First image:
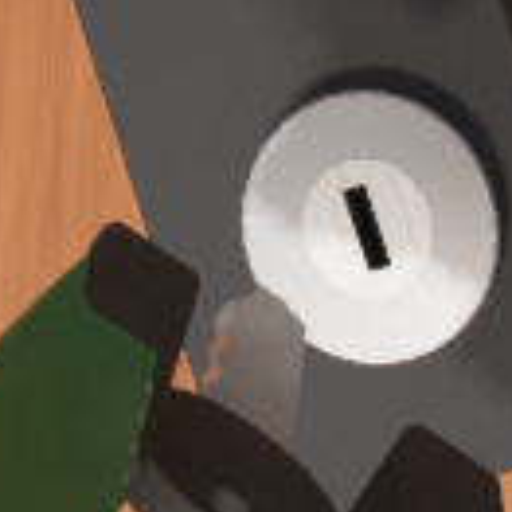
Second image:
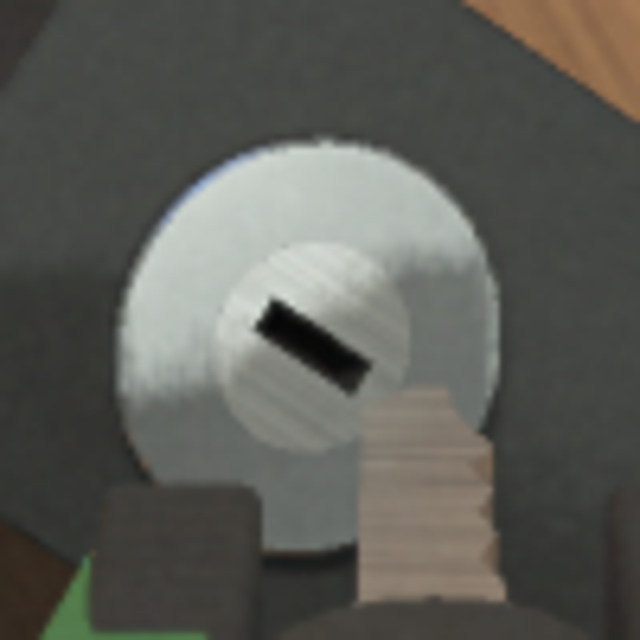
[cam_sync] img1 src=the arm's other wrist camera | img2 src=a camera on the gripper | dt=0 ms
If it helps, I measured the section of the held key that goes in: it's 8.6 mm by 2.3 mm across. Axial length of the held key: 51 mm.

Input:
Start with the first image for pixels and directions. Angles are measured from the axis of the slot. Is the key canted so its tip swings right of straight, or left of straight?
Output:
Left
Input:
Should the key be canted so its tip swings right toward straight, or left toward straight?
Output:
Right
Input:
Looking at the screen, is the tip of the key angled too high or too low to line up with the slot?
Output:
Too high
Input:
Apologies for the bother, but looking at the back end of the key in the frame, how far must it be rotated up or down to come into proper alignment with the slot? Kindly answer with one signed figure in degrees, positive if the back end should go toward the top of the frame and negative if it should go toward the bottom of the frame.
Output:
+3°
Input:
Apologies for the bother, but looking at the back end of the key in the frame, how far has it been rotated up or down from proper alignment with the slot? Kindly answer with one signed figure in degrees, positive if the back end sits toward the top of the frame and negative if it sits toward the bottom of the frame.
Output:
-3°
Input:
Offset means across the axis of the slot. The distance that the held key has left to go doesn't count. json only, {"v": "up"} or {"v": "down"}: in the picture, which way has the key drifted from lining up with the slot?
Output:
{"v": "down"}
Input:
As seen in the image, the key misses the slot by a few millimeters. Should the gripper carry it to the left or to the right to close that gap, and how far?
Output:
To the right, 3 mm
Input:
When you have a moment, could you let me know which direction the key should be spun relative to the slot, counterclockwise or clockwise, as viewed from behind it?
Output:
Clockwise
